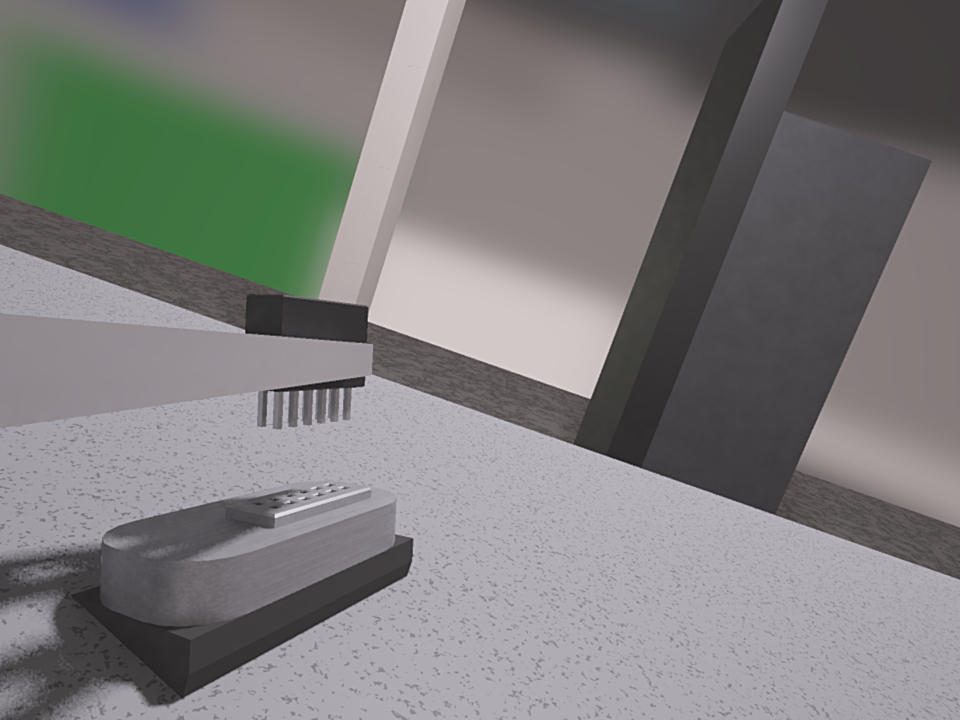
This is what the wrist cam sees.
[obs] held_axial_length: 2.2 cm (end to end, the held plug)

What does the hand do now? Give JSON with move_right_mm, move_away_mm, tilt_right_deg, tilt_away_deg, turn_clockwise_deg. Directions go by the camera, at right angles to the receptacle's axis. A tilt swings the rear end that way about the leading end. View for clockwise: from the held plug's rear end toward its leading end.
{"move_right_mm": 0.2, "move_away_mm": 0.1, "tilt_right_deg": 0, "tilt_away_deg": 0, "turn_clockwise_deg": 0}

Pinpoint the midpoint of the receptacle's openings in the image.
(304, 495)

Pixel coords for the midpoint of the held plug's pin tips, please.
(306, 423)

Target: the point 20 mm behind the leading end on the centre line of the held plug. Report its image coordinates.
(311, 309)

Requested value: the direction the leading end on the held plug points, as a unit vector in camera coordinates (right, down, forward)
[-0.05, 1.00, 0.02]

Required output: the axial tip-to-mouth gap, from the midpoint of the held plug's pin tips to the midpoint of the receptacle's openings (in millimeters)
12.8 mm

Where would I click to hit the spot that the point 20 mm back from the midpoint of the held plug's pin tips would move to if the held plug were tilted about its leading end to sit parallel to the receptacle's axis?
(311, 309)

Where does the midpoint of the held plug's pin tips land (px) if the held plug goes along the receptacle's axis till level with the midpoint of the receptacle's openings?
(303, 495)

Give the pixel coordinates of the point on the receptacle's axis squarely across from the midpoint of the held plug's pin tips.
(307, 423)

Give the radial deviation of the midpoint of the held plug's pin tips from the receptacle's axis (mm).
0.2 mm
